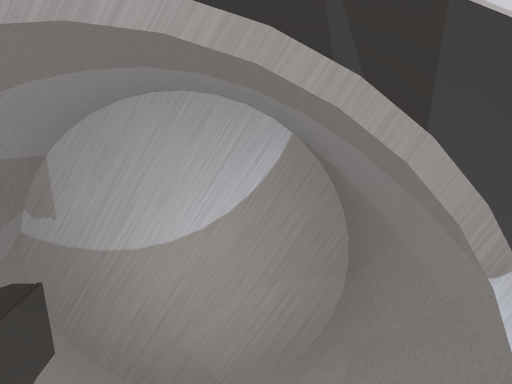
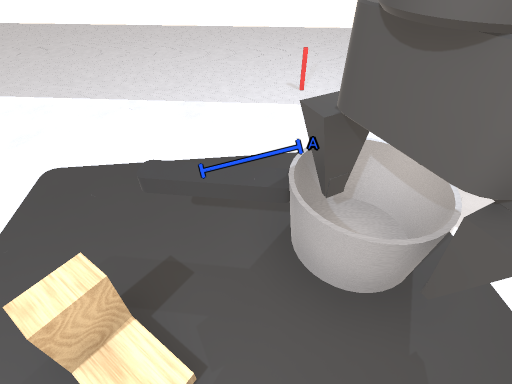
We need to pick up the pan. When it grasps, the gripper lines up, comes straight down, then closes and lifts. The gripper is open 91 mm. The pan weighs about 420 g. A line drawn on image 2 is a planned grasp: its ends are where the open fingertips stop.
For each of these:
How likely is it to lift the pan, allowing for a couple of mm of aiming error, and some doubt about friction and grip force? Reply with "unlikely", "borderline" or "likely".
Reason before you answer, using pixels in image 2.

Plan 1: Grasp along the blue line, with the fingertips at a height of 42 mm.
Open fingertips: (202, 170) and (299, 146)
Way in: a finger hits the pan at (193, 162).
Answer: unlikely
